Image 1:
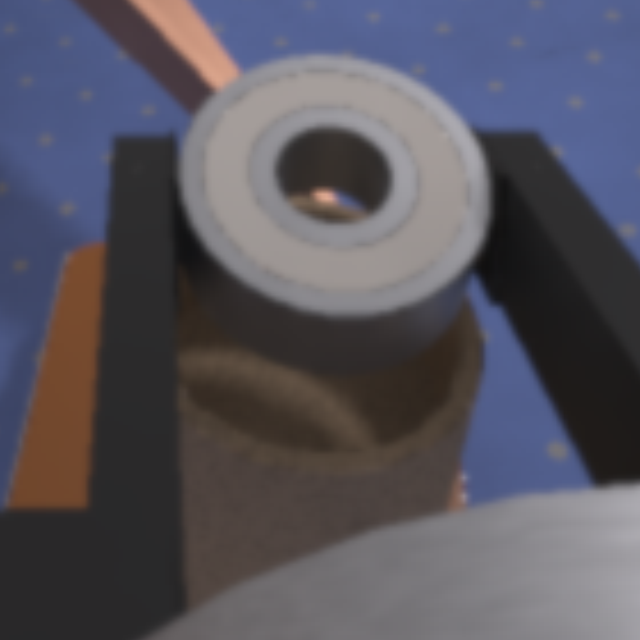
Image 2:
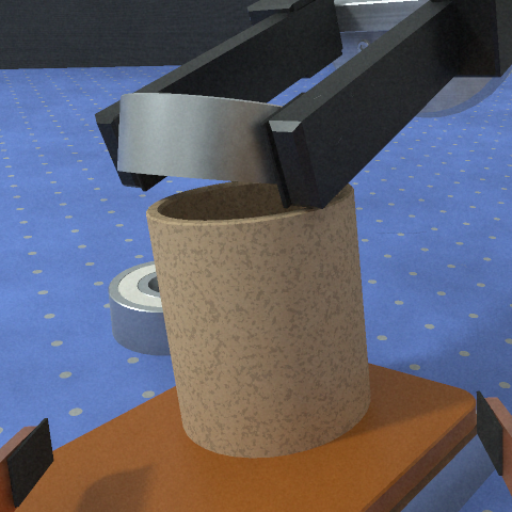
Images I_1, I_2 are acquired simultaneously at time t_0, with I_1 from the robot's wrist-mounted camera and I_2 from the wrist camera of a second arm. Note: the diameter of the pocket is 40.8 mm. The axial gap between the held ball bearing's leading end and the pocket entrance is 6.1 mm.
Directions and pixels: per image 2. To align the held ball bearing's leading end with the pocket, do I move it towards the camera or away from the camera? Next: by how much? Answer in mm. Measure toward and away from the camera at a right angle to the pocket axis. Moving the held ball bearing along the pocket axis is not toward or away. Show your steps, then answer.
Image 2: leading end at [213, 177], pocket at [251, 196]
Image 1: leading end at [323, 237], pocket at [305, 316]
Let g be the gap along the axis, d the offset away from image 2's camera, and s the offset to the right in image 2
s ≈ -7.8 mm
In image 2 it looks 5.1 mm out along the axis: 0.98 g + 0.2 d + 0.01 s = 5.1
In image 1 it looks 0.9 mm across the axis (right is positive): 0.82 d - 0.58 s = 0.9
Solving: g = 6.2 mm, d = -4.4 mm
So: 4.4 mm away
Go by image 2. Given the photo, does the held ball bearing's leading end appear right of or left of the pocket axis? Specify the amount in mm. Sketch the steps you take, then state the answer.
Leading end at [213, 177], pocket at [251, 196]
Gap along the axis ≈ 6.1 mm
Pushed straight in, it lands at [217, 204]
Its miss has a component of 34.9 px left
Scale that way ≈ 4.47 px/mm
Offset = 34.9 / 4.47 = 7.8 mm
So: 7.8 mm left
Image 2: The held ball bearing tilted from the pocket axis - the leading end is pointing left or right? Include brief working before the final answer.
Leading end at [213, 177]
10 mm back along its center line: [215, 131]
If it were straight, that would be at [206, 131]
The difference has a component of 9.1 px right
At about 4.68 px/mm, that's 9.1 / 4.68 = 1.9 mm
Its back end leans asin(1.9 / 10) = 11° that way, so its leading end points left
So: Left
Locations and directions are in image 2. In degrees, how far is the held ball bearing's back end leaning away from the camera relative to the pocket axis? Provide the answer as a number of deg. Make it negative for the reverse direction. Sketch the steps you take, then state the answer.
If it were straight, the held ball bearing would be seen about 81° from end-on
It's seen about 89° from end-on
Its back end leans 89 - 81 = 8° away from the camera, so its leading end points towards the camera
So: 8
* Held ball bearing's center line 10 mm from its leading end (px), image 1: [329, 197]
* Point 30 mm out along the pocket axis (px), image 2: [233, 61]
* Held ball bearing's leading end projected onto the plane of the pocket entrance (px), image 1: [318, 269]
